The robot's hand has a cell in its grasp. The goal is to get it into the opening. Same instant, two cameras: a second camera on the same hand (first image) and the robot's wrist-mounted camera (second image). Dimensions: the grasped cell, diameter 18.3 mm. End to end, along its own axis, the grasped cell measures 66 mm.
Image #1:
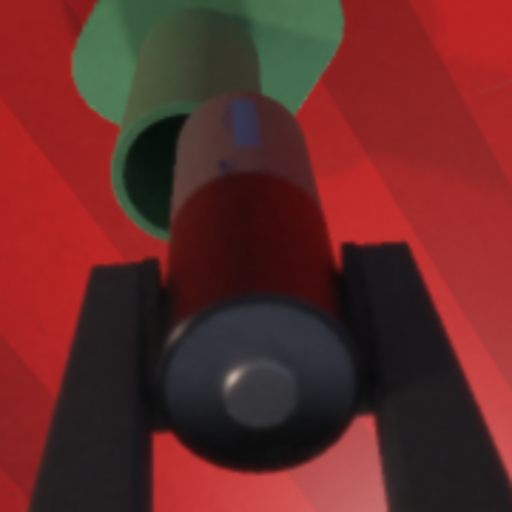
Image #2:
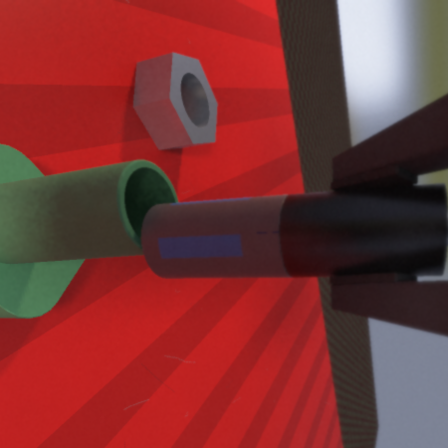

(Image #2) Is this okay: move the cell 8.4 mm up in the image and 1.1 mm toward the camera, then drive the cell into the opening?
Not yet. Swing the cell's back end 2.1 degrees up in the image and 2.8 degrees toward the camera, pivoting on its leading end. Then make that move, and push it straight in.
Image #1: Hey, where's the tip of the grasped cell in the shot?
(242, 153)
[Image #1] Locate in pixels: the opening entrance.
(189, 176)
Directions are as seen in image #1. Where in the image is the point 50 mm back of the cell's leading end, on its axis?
(254, 312)
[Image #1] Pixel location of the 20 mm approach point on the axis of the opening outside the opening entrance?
(183, 237)
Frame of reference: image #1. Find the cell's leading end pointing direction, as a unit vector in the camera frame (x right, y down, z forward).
[-0.06, -0.40, 0.91]
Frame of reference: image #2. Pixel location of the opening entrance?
(153, 207)
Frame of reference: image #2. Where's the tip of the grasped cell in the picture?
(164, 241)
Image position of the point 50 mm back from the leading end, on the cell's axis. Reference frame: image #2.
(367, 233)
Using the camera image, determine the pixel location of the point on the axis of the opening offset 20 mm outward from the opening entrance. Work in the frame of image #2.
(226, 199)
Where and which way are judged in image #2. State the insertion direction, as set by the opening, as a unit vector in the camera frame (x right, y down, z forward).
[-0.94, 0.02, 0.35]
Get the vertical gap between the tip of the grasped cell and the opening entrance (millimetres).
0.6 mm
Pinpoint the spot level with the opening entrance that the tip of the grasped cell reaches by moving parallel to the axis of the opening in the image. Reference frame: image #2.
(161, 242)
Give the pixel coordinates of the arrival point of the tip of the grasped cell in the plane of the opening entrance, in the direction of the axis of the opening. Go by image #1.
(242, 151)
